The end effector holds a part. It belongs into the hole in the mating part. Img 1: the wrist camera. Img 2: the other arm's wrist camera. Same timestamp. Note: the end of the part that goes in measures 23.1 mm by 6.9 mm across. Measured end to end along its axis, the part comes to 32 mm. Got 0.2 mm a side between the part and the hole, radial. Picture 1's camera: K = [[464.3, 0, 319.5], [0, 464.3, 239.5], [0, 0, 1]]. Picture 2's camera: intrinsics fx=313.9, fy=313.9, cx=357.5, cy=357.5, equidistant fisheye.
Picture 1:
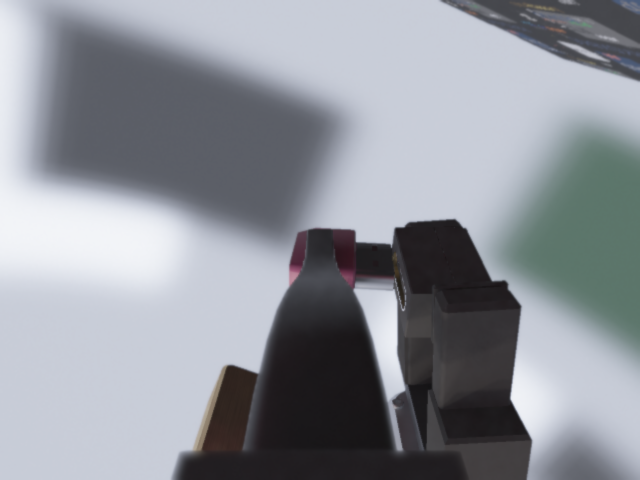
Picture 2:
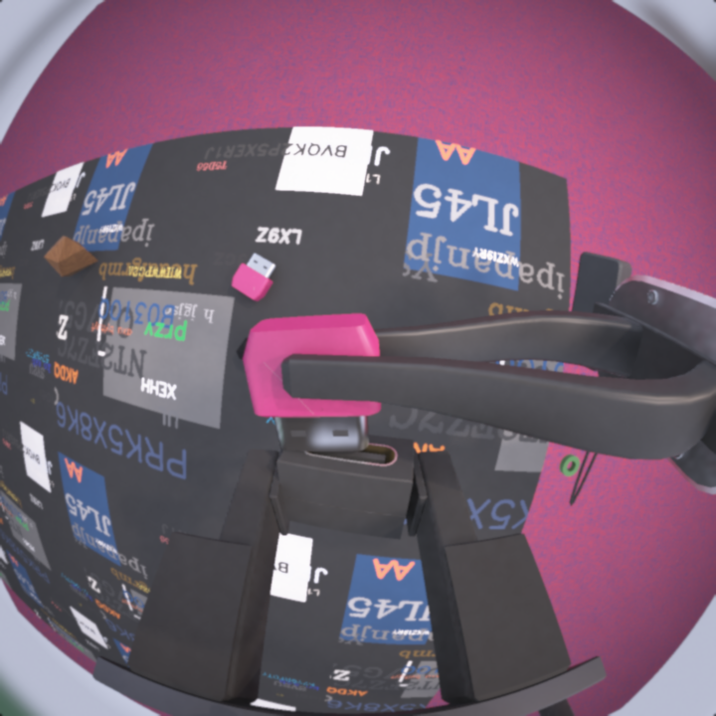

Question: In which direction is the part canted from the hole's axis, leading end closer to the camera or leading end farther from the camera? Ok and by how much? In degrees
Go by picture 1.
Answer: Closer, 4°
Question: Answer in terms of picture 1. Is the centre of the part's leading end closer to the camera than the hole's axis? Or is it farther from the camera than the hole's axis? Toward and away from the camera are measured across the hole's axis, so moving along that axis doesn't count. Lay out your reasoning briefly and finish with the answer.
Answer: Picture 1: leading end at (392, 266), hole at (398, 278)
Picture 2: leading end at (323, 443), hole at (349, 450)
Let g be the gap along the axis, d the offset away from picture 1's camera, and s the offset downward in picture 1
s ≈ -4.1 mm
In picture 1 it looks 2.1 mm out along the axis: 0.98 g + 0.18 d = 2.1
In picture 2 it looks -6.6 mm across the axis (right is positive): -0.88 d + 0.48 s = -6.6
Solving: g = 1.2 mm, d = 5.3 mm
Answer: Farther
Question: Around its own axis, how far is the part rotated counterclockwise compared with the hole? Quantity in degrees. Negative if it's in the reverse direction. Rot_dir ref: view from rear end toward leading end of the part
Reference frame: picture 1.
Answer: 8
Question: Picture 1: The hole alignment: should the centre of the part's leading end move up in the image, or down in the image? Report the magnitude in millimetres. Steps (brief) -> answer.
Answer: Leading end at (392, 266), hole at (398, 278)
Gap along the axis ≈ 1.2 mm
Pushed straight in, it lands at (395, 266)
Its miss has a component of 12.8 px up in the image
Scale that way ≈ 3.17 px/mm
Offset = 12.8 / 3.17 = 4.0 mm
Answer: Down, 4.0 mm
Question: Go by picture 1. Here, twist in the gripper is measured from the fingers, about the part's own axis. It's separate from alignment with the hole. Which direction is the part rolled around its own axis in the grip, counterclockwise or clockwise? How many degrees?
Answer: 0°
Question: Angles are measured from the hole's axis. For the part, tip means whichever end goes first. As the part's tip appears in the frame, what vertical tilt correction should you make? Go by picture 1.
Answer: Tip tilted up
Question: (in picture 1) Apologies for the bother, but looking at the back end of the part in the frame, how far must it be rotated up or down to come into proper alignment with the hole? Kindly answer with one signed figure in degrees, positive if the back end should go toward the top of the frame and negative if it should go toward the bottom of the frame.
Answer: -3°
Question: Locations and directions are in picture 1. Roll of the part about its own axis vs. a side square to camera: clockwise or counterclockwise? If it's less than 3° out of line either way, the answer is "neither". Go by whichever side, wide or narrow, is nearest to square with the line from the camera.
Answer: Clockwise
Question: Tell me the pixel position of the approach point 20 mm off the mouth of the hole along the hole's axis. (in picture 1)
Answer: (334, 278)
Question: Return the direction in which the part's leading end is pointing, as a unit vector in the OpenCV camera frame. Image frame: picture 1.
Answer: [1.00, 0.05, -0.06]
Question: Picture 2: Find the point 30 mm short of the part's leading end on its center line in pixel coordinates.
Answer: (309, 330)
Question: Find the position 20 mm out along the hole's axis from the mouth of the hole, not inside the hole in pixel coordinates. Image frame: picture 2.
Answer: (351, 380)
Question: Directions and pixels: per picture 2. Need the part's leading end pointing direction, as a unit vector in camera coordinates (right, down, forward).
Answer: [0.05, 0.93, 0.37]
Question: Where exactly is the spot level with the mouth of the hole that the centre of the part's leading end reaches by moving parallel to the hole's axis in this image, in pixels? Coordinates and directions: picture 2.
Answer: (323, 447)
